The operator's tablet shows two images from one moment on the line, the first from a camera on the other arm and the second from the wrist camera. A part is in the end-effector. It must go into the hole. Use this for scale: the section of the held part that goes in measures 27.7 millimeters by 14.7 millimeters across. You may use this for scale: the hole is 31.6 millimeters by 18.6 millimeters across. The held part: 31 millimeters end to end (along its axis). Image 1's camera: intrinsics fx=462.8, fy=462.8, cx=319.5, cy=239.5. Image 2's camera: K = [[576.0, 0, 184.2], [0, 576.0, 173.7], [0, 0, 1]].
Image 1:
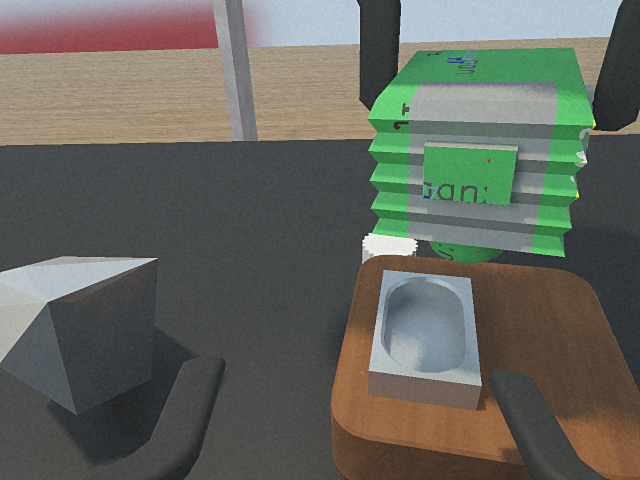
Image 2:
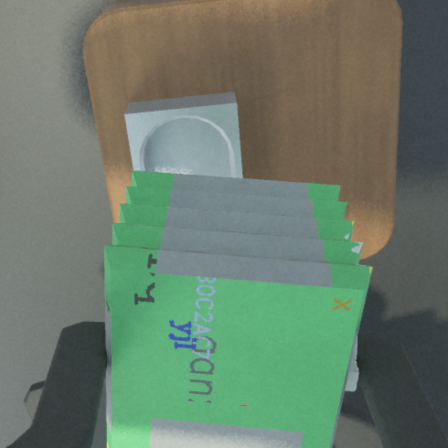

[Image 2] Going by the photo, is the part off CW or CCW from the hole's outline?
It's off 9° CW.
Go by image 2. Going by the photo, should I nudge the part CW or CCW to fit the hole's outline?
Nudge it 9° CCW.
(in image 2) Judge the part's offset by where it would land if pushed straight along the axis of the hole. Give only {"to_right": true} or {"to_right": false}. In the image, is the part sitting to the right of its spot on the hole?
{"to_right": true}
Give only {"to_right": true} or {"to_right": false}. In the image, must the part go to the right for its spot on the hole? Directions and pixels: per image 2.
{"to_right": false}
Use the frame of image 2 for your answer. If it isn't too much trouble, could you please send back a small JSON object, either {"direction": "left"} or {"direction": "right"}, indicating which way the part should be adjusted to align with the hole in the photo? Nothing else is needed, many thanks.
{"direction": "left"}
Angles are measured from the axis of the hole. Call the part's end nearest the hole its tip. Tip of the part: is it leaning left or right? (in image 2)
Right.
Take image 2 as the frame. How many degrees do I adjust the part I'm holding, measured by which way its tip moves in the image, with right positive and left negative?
-3°
